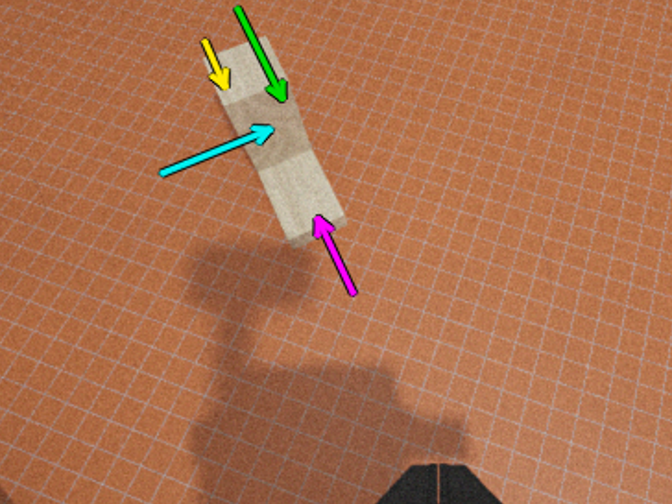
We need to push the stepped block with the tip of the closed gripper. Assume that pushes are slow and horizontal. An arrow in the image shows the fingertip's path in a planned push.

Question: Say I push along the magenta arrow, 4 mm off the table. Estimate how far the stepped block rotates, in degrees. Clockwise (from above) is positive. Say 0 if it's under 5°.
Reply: 0

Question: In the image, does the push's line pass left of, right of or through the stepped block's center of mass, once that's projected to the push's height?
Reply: Through it

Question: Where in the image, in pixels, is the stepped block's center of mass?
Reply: (272, 131)

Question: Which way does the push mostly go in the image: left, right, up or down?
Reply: up
